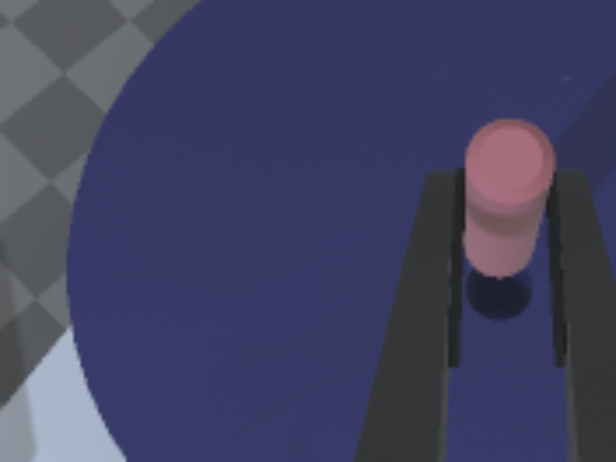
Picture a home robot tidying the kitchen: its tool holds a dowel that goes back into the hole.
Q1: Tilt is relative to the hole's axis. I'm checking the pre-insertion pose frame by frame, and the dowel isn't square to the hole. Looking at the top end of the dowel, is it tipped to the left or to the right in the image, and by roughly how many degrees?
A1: To the right, about 2°
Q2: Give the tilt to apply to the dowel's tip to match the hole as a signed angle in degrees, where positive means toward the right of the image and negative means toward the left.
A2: +2°
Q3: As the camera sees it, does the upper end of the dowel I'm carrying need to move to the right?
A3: No
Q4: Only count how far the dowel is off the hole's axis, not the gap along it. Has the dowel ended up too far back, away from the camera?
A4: Yes
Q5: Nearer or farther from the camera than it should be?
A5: farther
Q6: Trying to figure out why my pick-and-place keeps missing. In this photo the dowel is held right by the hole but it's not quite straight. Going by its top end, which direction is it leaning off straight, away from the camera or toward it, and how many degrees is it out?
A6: Toward the camera, 11°
